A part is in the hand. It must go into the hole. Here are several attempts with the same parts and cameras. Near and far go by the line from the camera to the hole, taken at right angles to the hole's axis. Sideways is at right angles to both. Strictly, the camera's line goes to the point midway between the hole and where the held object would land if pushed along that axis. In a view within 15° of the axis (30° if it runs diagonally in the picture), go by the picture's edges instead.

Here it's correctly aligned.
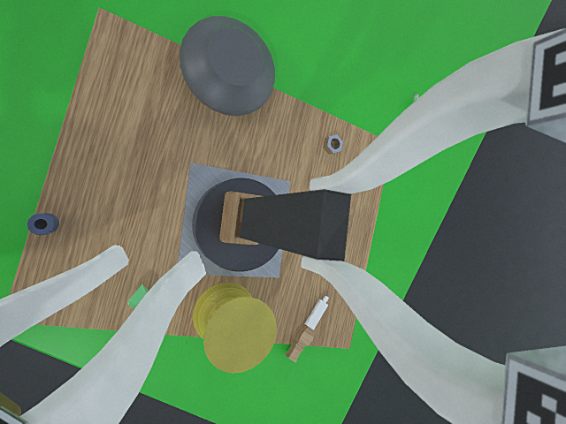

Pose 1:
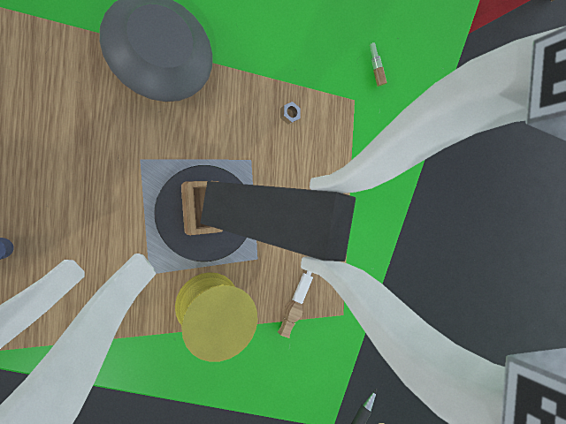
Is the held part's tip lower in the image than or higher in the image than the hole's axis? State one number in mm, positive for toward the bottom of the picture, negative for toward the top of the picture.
-2.8
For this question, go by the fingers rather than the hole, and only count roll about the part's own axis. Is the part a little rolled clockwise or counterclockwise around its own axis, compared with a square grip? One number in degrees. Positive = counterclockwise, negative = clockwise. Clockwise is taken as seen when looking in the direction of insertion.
0
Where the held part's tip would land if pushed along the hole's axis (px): (207, 204)
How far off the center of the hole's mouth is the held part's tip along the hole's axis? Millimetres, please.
Hard to tell when looking along the axis: probably 6 to 34 mm. A side view would settle it.

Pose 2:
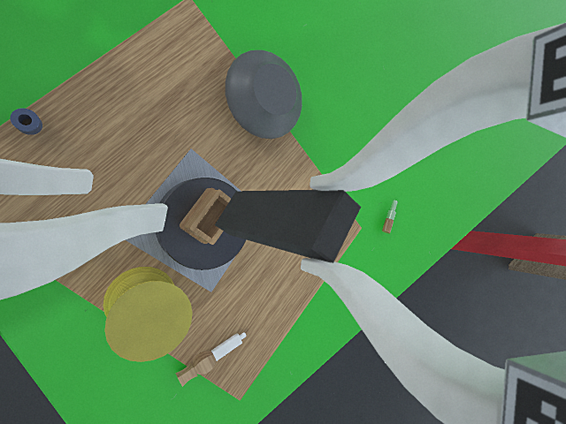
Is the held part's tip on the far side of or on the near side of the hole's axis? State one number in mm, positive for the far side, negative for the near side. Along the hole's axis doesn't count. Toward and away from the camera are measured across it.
3.1
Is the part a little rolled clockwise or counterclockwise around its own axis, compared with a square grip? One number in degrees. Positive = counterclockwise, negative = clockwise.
-26
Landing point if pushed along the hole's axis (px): (220, 211)
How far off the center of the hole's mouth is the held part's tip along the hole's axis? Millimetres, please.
Hard to tell from this far: probably 14 to 43 mm. A closer look would help.

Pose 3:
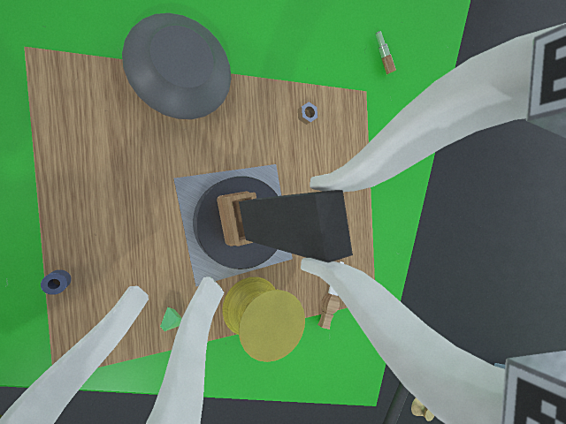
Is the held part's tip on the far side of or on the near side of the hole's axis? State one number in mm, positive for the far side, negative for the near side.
0.7
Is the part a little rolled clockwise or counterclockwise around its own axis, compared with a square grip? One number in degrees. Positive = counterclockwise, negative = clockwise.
18
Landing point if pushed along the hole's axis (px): (246, 218)
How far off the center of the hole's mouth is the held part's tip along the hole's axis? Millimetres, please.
Hard to tell from this far: probably 0 to 25 mm. A closer look would help.

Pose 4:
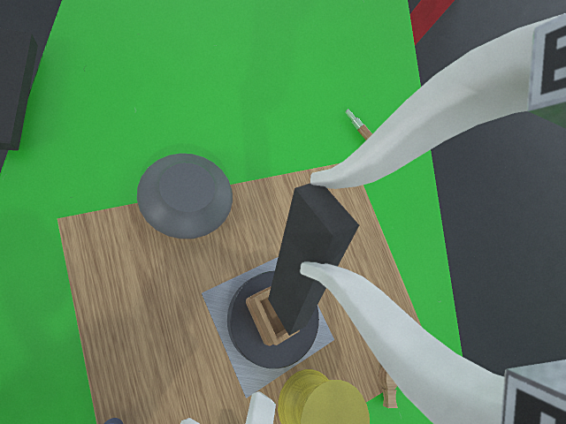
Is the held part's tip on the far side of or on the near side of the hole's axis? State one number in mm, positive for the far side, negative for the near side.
-2.8
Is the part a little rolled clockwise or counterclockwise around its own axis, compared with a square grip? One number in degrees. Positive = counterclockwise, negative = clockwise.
32
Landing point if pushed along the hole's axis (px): (274, 313)
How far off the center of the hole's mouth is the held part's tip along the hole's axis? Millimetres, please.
Hard to tell from this far: probably 18 to 47 mm. A closer look would help.

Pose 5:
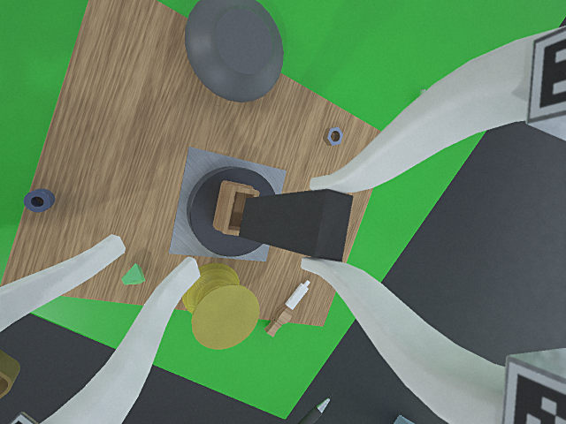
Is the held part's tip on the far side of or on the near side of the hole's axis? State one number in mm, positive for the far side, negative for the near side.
2.1
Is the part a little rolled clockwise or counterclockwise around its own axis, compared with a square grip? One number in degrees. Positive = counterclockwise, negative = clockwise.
-5
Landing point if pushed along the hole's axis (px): (242, 214)
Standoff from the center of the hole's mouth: 20.1 mm

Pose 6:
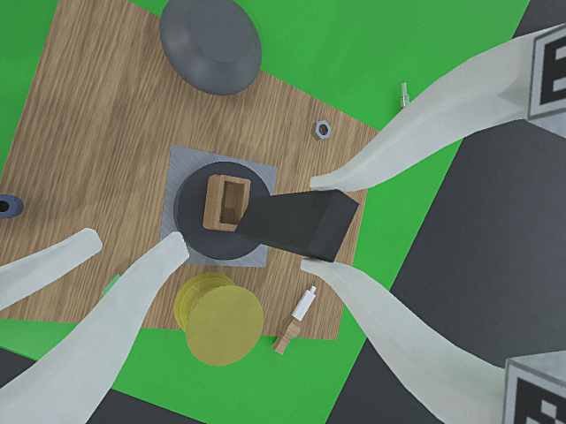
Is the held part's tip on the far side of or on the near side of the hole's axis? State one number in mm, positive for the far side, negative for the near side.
15.3
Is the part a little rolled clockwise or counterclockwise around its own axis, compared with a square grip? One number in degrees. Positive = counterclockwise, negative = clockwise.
-22
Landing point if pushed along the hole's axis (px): (250, 219)
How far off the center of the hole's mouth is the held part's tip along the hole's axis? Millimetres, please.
Hard to tell from this far: probably 0 to 14 mm. A closer look would help.

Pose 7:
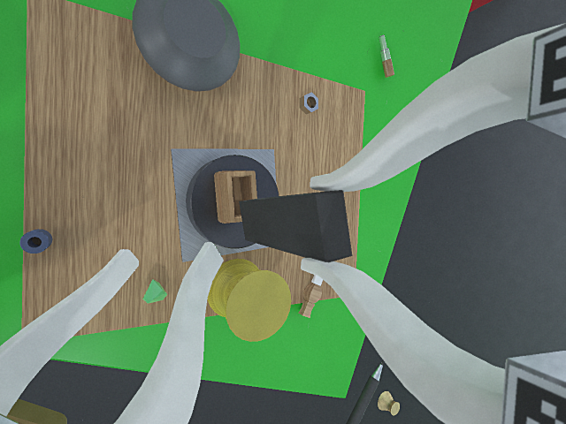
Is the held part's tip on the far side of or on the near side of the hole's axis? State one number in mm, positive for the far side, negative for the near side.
3.5
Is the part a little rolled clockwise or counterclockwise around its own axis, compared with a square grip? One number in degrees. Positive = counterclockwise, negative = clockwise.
17
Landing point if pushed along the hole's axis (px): (245, 218)
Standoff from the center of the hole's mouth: 11.3 mm
